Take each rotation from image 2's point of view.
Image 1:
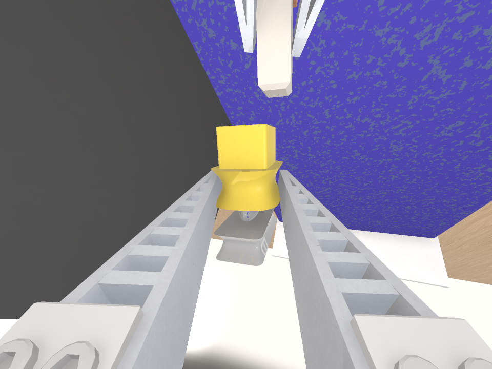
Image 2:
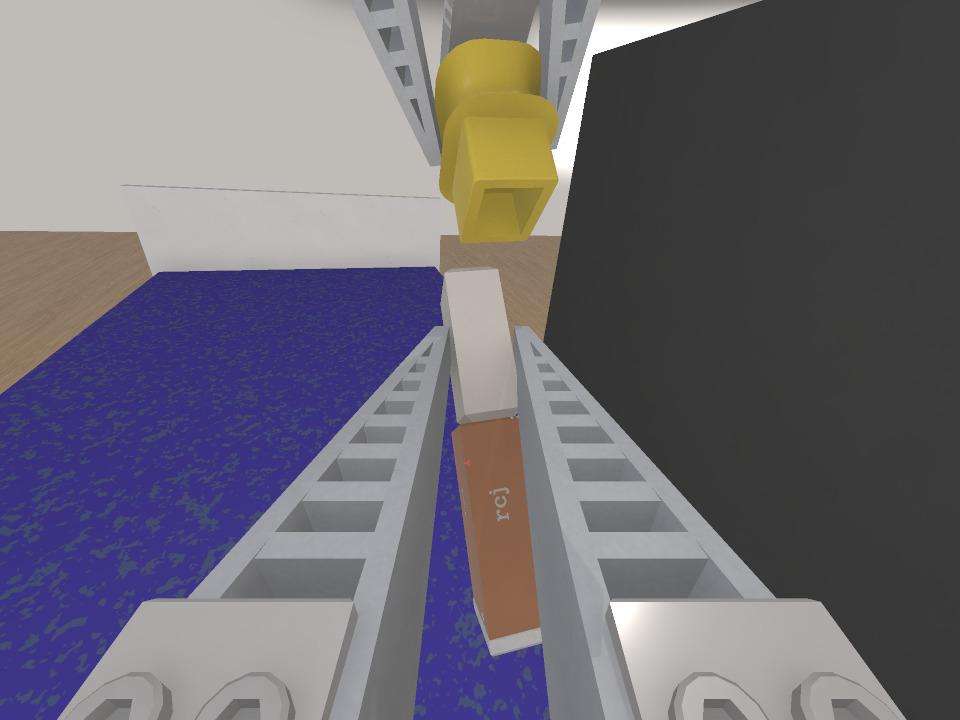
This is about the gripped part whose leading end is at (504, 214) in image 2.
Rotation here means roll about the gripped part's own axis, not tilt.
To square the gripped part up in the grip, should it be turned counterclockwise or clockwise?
counterclockwise
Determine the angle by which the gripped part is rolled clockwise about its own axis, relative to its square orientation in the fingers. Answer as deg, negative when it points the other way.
15
